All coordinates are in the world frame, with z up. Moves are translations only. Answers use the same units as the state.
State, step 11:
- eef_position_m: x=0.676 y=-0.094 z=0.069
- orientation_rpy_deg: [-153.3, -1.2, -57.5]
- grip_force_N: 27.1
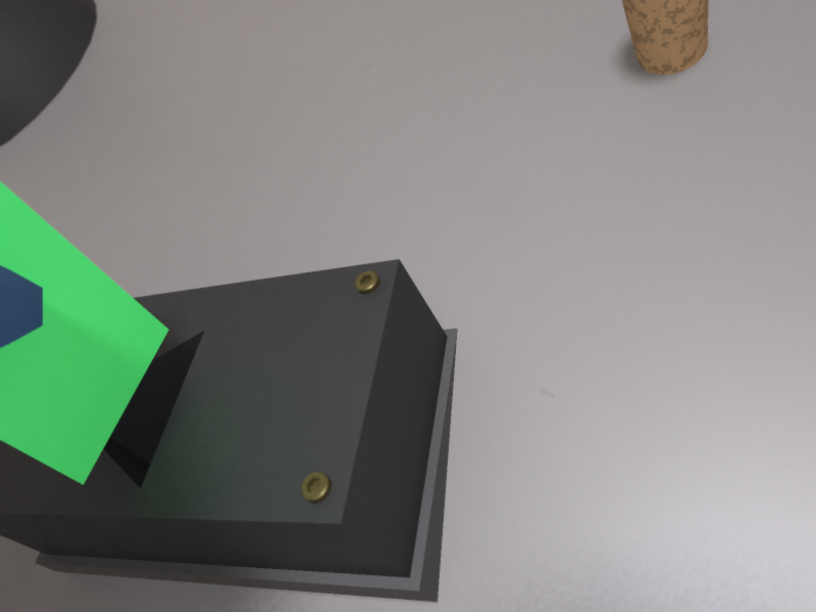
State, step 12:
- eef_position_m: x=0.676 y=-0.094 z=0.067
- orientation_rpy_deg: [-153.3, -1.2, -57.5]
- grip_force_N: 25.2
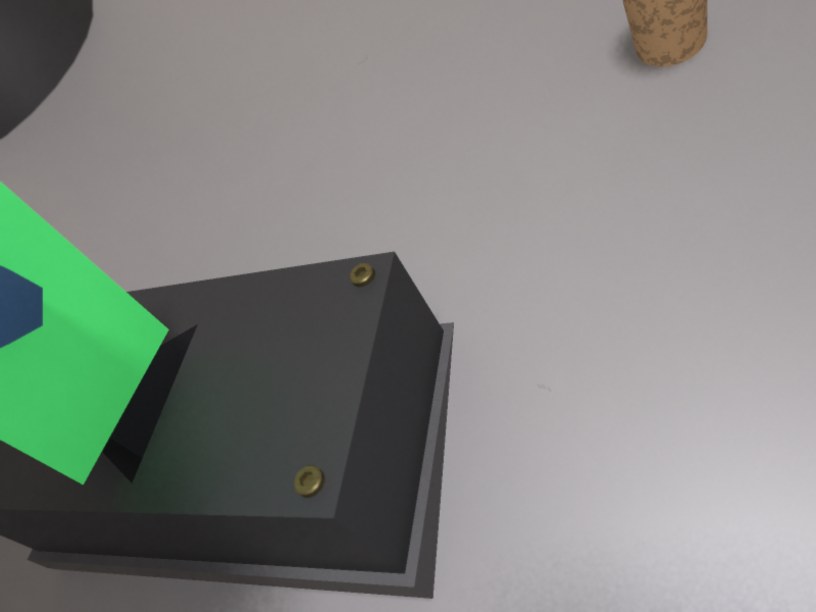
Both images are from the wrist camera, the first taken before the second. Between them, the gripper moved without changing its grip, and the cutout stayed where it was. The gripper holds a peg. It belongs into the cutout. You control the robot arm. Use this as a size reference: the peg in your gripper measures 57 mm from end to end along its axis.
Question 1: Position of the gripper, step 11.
x=0.676 y=-0.094 z=0.069
